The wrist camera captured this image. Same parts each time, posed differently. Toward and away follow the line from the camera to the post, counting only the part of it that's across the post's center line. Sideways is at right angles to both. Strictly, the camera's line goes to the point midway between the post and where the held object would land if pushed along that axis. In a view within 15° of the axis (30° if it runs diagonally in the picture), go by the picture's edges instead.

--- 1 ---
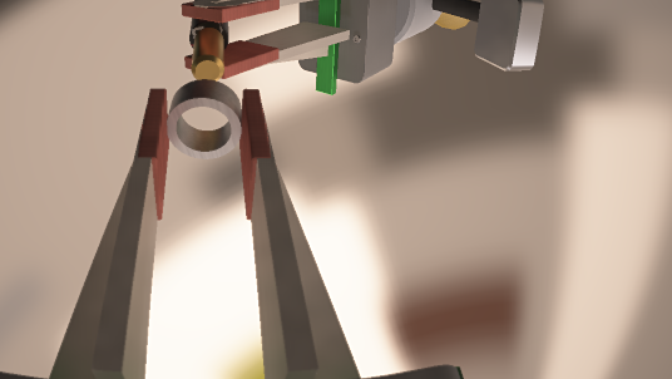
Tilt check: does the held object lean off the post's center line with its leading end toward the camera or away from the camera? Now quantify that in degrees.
0.0°
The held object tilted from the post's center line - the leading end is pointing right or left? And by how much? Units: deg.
right, 2.6°
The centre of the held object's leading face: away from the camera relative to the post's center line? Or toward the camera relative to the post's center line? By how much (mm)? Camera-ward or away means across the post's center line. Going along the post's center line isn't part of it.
away, 9.6 mm
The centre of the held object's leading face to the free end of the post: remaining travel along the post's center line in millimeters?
12.7 mm

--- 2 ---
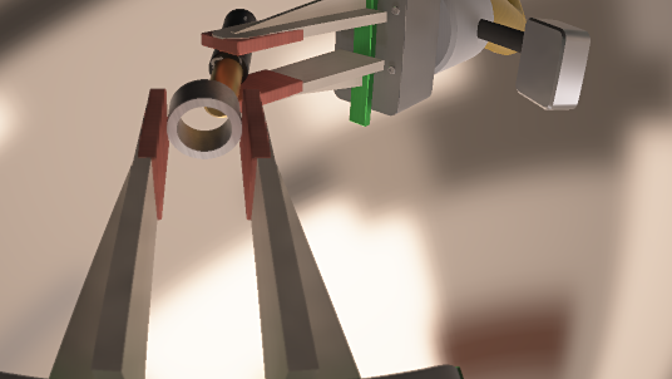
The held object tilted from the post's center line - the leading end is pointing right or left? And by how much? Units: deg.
left, 9.3°
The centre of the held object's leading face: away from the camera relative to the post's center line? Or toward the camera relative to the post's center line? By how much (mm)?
away, 1.4 mm
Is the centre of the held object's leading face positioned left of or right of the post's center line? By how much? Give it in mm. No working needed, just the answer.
left, 4.9 mm
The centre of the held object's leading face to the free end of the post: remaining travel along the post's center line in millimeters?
3.0 mm

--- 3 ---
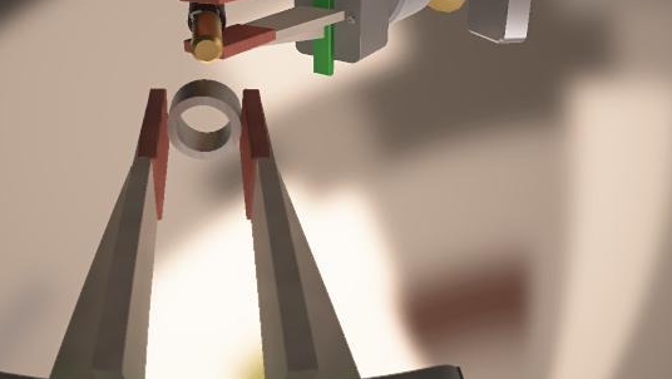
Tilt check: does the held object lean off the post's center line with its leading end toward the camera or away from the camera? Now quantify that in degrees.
away, 2.9°
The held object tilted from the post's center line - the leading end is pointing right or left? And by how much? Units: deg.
right, 3.6°
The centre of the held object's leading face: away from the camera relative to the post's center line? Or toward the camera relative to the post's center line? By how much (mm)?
away, 14.3 mm
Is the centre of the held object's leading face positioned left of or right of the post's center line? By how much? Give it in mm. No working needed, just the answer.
left, 0.3 mm
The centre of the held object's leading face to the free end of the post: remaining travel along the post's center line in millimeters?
21.9 mm

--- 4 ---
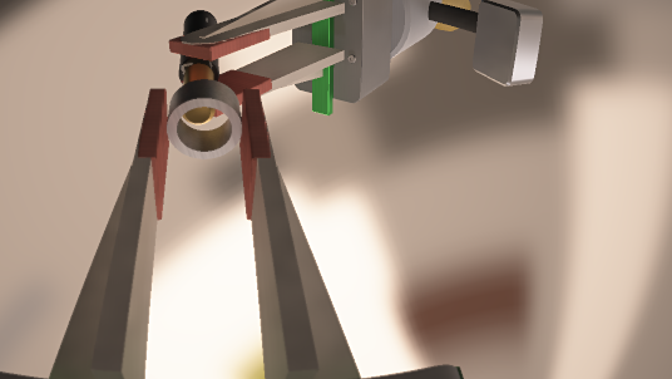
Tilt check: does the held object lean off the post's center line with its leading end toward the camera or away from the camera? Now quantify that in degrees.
0.0°
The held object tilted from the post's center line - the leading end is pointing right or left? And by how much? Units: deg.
right, 0.1°
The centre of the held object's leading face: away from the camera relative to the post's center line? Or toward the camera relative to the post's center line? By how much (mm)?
toward, 2.0 mm
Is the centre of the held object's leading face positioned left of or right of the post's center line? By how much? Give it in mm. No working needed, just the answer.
right, 2.5 mm
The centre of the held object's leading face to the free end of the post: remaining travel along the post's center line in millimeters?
0.2 mm

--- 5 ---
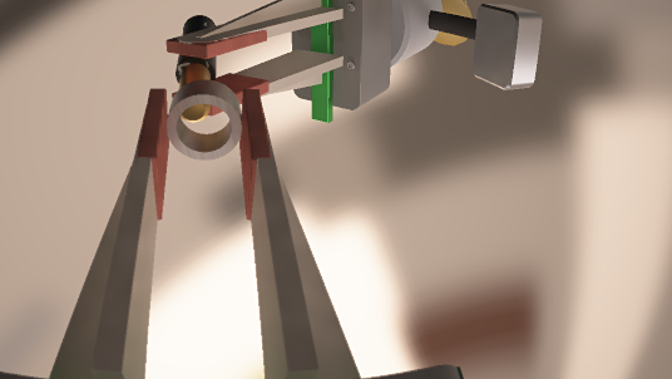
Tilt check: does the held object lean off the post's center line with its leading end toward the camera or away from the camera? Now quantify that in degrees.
away, 3.3°
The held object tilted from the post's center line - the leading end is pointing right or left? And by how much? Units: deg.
right, 1.3°
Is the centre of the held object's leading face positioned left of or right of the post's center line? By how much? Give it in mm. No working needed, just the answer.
right, 4.8 mm
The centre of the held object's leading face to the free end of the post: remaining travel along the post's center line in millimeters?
1.0 mm

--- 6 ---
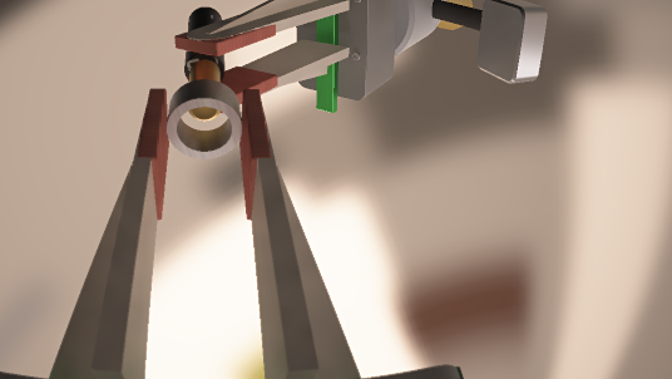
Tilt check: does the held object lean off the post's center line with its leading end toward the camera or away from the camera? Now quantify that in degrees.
0.0°
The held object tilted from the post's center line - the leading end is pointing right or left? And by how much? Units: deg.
0.0°
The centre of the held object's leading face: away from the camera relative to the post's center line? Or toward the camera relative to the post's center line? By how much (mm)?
0.0 mm
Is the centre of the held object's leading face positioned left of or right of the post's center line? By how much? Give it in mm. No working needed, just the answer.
0.0 mm
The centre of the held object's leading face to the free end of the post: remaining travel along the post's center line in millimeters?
0.2 mm

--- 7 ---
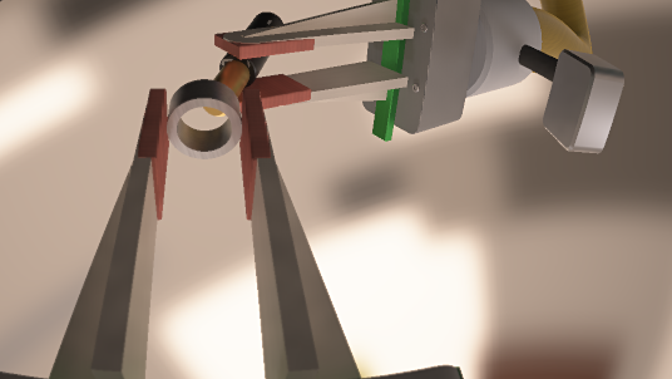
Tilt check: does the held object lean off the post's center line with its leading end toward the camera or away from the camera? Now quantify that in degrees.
away, 11.2°
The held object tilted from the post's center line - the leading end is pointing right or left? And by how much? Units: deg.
left, 18.6°
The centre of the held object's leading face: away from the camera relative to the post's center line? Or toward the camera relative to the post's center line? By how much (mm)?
toward, 4.8 mm
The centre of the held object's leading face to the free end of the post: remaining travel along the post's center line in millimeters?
11.1 mm

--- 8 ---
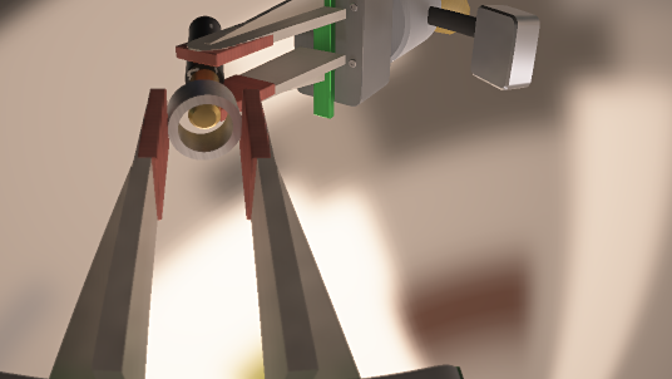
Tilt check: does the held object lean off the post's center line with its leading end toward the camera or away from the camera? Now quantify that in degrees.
away, 5.5°
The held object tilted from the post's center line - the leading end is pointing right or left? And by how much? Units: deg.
left, 5.9°
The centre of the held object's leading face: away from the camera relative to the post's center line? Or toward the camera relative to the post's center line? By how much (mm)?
toward, 6.0 mm
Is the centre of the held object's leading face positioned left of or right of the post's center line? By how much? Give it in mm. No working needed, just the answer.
left, 0.9 mm
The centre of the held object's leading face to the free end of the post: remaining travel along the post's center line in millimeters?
4.1 mm
